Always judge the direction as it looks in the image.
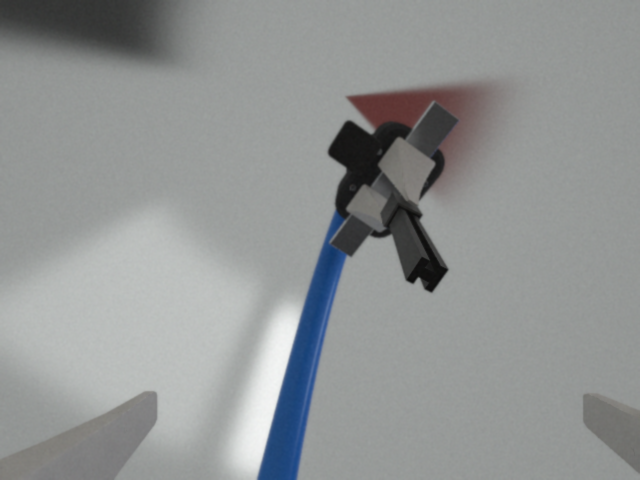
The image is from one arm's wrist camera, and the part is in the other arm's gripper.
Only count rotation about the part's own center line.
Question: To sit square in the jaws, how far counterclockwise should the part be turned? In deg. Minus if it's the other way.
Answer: -8

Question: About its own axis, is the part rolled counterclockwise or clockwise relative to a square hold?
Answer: Counterclockwise

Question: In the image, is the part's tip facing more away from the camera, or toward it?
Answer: Toward
